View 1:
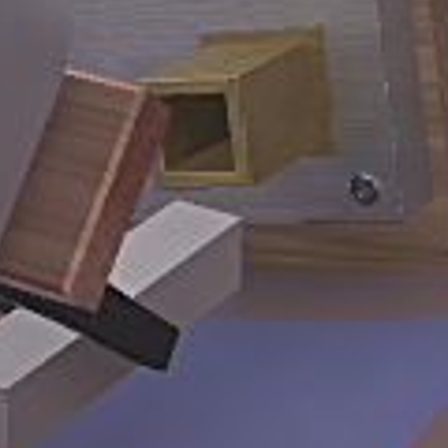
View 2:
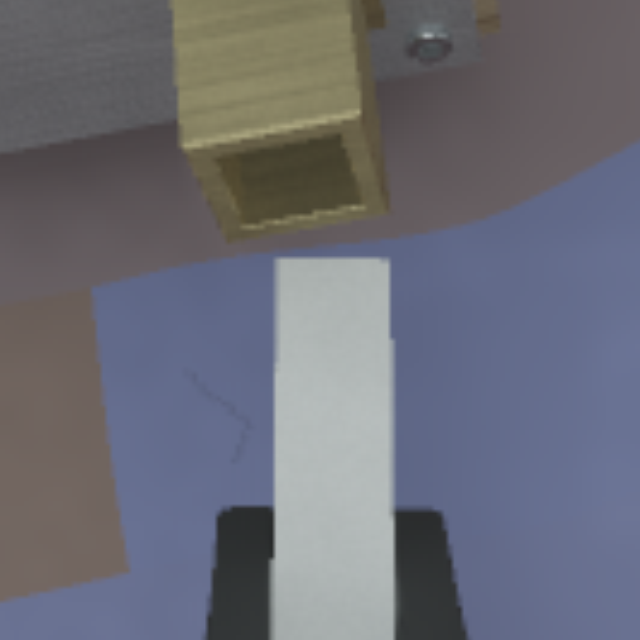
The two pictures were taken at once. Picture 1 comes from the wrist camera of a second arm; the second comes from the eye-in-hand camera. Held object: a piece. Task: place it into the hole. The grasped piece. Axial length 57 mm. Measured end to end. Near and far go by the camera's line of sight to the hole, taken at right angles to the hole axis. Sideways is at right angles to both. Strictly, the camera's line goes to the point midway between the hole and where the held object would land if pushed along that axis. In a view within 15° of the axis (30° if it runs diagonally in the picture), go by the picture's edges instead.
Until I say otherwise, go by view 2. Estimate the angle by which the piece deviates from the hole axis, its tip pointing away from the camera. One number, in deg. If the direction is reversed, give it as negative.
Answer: -7

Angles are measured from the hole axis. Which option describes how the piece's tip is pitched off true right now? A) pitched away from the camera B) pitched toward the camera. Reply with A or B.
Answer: B

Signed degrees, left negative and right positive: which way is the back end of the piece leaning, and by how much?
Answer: -6°

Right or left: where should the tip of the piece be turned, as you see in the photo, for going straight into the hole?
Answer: left

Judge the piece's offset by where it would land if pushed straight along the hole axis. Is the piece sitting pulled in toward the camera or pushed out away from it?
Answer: Pushed out away from the camera, 16.2 mm.

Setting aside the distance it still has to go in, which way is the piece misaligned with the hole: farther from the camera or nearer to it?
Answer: Farther

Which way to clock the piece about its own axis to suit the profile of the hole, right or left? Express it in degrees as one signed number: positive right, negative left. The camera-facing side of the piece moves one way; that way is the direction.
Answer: -13

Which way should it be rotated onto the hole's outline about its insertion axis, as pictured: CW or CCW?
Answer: CCW

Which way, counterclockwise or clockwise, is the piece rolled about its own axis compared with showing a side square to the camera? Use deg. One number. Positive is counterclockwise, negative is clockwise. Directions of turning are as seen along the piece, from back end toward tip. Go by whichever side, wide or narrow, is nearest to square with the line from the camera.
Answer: -2

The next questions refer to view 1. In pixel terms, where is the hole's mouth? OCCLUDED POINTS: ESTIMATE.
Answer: (194, 133)

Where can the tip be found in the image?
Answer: (208, 242)

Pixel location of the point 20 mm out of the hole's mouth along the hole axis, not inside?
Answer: (129, 168)

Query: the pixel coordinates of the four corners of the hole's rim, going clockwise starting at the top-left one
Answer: (153, 96), (224, 93), (235, 171), (164, 172)

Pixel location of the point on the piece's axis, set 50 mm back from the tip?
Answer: (6, 389)

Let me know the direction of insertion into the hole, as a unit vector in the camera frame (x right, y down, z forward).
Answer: [0.50, -0.23, 0.83]

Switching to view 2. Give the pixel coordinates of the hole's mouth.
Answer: (291, 183)

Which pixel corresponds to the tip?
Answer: (331, 282)

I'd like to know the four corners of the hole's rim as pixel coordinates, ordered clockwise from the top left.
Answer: (214, 158), (340, 135), (362, 206), (245, 228)

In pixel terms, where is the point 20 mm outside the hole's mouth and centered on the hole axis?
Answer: (309, 366)

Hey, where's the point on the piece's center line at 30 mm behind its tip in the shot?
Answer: (331, 560)

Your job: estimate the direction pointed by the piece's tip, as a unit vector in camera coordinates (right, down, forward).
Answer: [-0.01, -0.95, 0.33]

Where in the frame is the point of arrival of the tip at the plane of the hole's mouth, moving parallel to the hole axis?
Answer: (330, 271)

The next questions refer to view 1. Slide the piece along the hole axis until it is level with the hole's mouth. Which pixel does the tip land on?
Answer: (212, 240)

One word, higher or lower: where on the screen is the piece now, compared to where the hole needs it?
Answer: lower

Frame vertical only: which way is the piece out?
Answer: Toward the bottom
